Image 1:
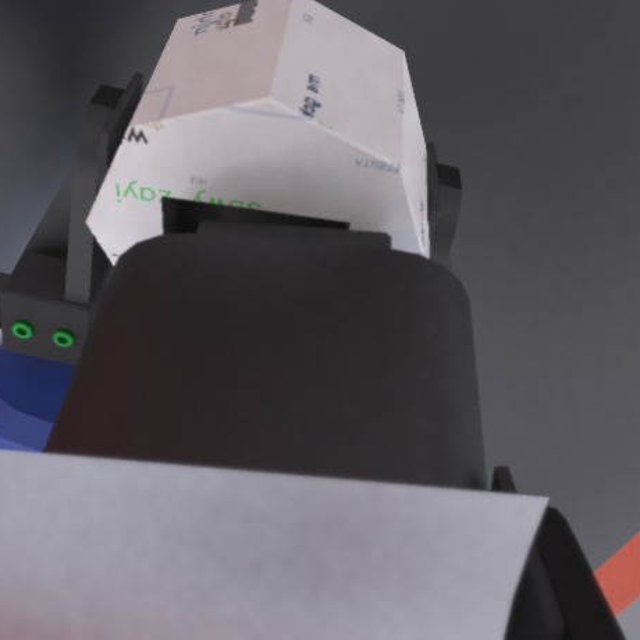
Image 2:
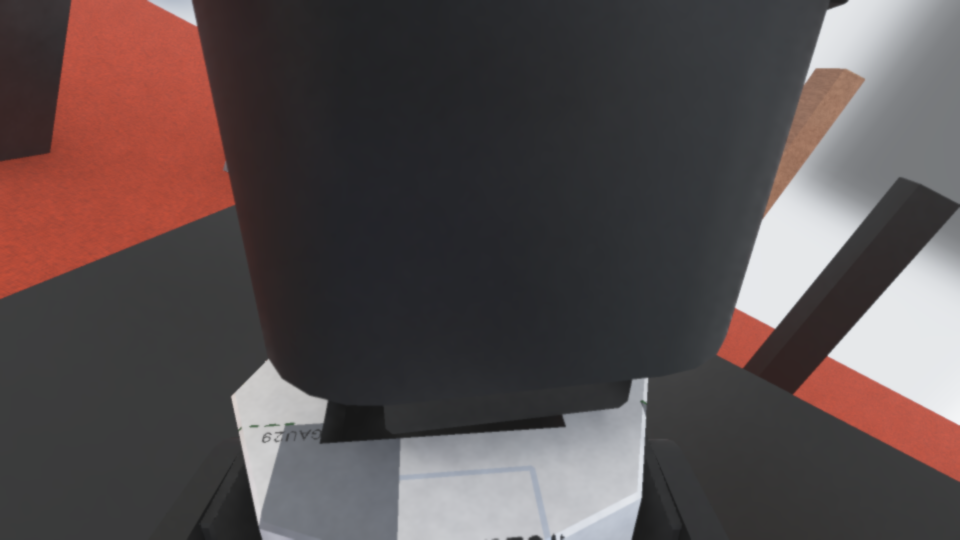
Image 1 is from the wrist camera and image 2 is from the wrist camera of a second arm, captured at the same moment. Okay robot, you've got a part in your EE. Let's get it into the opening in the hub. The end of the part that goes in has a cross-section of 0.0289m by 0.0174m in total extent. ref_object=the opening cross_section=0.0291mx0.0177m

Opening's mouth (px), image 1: (252, 250)
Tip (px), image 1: (295, 264)
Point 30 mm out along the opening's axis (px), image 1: (219, 405)
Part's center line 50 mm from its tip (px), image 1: (253, 573)
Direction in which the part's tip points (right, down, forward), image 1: [0.08, -0.70, 0.71]
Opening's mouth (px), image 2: (442, 384)
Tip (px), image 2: (495, 374)
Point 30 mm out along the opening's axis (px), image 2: (436, 166)
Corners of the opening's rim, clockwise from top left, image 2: (337, 348), (538, 338), (566, 427), (319, 443)
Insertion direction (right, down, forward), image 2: [-0.01, 0.86, 0.50]
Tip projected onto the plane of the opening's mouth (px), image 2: (495, 383)
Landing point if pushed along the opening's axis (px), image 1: (296, 258)
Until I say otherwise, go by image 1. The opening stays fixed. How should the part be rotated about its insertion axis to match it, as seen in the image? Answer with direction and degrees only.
clockwise 4 degrees
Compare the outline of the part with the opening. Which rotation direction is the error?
Counterclockwise
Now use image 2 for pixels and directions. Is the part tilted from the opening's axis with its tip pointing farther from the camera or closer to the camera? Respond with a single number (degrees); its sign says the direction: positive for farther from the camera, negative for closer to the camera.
0
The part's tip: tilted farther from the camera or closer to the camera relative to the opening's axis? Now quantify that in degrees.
0°
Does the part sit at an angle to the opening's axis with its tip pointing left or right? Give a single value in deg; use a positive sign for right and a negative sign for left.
-1
